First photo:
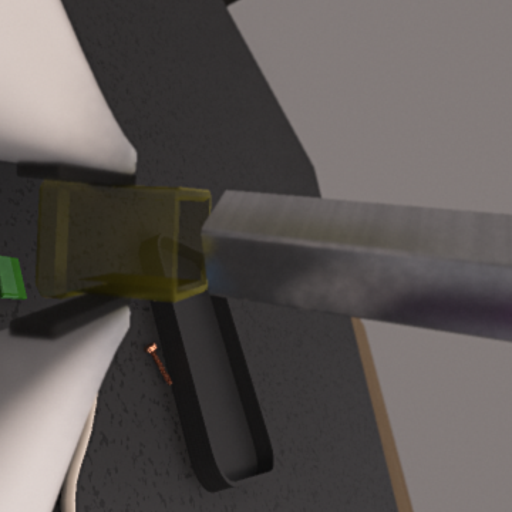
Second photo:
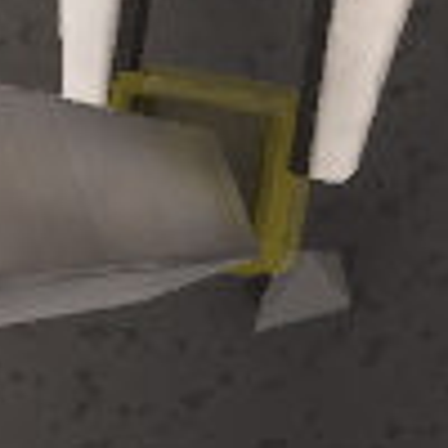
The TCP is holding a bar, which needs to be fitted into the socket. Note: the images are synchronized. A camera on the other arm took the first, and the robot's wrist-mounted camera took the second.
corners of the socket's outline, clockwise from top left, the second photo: (128, 92), (265, 117), (241, 255), (105, 228)
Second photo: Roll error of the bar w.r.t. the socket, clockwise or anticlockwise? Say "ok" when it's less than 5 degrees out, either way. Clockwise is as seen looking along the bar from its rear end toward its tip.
anticlockwise
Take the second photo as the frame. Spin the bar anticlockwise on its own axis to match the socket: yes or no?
no
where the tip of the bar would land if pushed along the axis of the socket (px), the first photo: (201, 240)
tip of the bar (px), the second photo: (174, 215)
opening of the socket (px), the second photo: (184, 173)
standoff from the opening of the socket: 0.0033 m
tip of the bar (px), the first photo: (218, 241)
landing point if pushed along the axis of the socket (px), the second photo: (179, 214)
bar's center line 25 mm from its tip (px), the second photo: (122, 215)
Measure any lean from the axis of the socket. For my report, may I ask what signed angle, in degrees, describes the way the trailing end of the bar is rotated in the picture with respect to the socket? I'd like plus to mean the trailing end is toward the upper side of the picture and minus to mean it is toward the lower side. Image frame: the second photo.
+3°
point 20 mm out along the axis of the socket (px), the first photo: (303, 249)
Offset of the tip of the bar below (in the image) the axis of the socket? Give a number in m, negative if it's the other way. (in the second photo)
0.0045
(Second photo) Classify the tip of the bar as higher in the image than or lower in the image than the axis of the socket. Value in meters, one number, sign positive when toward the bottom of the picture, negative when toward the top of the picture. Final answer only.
0.0045
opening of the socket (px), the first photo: (194, 242)
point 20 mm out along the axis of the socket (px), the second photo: (153, 179)
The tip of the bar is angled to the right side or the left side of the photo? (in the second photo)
It is angled to the right side.
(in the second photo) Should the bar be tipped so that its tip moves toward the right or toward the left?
Its tip should move toward the left.
